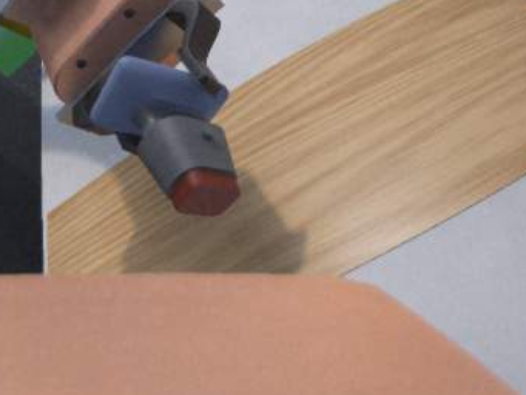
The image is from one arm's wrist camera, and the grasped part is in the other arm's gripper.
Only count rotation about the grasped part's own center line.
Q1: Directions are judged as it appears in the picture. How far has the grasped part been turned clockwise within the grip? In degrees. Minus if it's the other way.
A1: -18
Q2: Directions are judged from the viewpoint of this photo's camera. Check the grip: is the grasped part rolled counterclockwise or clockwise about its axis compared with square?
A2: counterclockwise
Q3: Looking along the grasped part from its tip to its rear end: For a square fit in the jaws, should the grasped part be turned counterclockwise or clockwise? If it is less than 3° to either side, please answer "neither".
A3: clockwise
